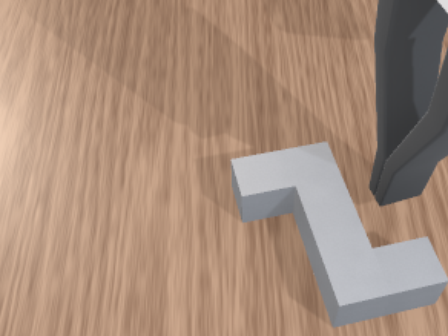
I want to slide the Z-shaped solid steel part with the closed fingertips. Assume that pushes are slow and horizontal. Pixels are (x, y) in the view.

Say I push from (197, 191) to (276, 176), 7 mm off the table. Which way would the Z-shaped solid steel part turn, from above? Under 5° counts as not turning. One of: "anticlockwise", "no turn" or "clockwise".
clockwise

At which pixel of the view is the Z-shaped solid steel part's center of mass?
(329, 229)
